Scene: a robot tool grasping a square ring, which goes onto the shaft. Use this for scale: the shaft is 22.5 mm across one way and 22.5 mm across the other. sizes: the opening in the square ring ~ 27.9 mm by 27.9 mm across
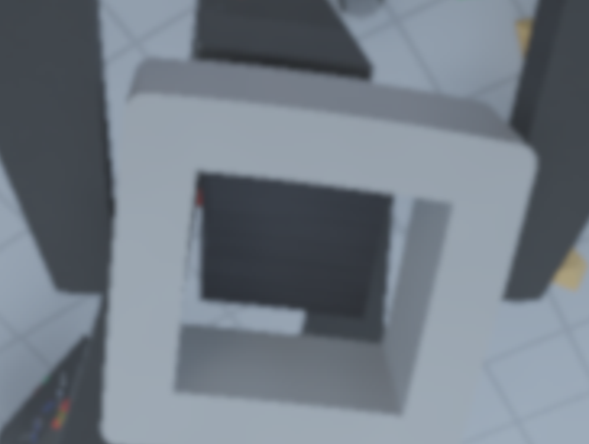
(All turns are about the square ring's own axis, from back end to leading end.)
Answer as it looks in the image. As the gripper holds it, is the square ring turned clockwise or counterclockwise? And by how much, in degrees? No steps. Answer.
6 deg clockwise
